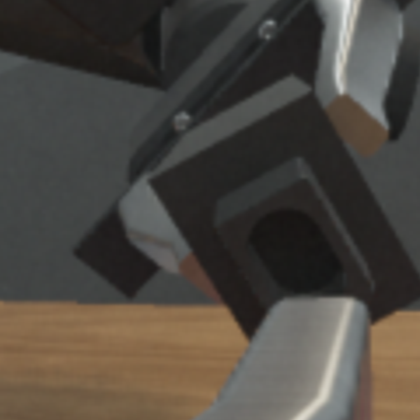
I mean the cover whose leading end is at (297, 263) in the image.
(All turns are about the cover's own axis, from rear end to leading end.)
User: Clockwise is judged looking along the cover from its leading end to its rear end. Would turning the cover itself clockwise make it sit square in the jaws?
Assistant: no
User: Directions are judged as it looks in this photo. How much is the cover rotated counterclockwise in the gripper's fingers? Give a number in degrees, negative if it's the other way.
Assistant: -18.0
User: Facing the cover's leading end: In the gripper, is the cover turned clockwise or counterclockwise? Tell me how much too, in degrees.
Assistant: clockwise, 18.0°
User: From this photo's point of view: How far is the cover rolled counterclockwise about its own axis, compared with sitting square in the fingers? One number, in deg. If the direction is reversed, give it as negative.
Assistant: -18.0
